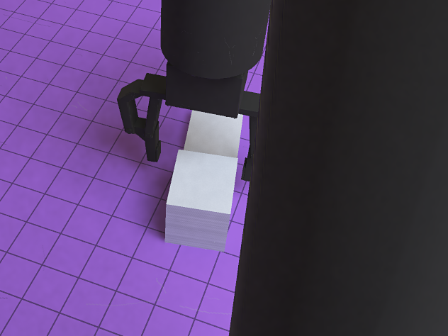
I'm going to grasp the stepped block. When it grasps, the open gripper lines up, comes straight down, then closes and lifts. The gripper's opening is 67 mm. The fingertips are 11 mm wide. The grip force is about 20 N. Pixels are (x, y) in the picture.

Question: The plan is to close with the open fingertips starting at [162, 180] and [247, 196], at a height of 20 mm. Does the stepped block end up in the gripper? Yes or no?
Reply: Yes
